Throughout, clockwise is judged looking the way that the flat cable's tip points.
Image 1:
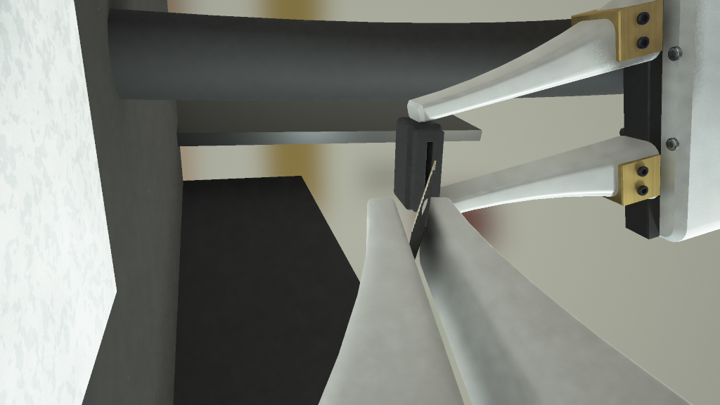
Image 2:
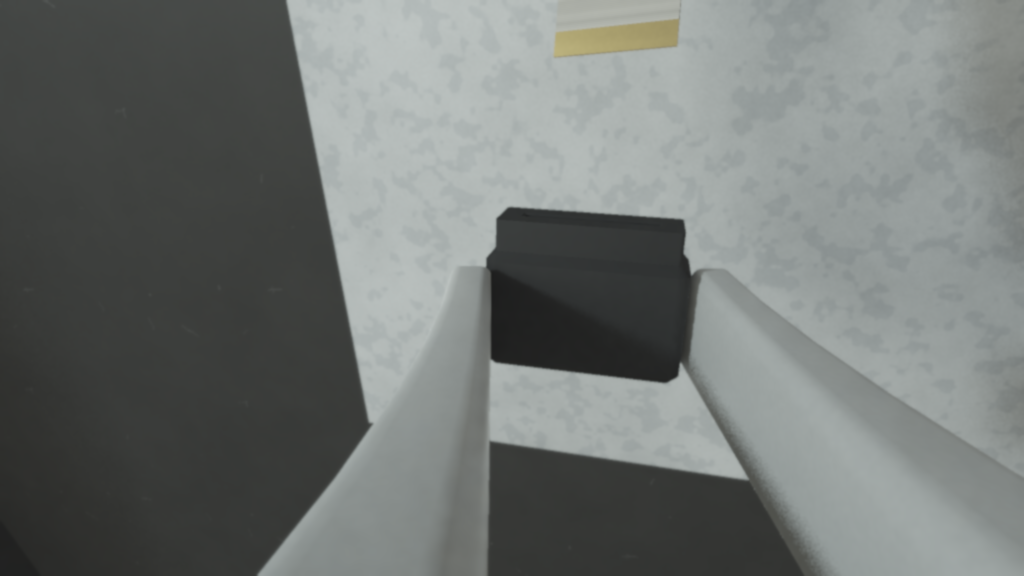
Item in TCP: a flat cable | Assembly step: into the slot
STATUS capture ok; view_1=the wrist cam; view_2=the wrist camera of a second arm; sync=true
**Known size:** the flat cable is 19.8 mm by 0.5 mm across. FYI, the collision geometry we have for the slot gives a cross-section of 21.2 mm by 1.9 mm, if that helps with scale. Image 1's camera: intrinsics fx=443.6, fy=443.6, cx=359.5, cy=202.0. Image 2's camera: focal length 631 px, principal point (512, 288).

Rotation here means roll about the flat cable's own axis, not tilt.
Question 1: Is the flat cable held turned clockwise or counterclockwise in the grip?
Clockwise
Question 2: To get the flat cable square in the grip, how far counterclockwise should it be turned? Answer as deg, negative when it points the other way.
+14.2
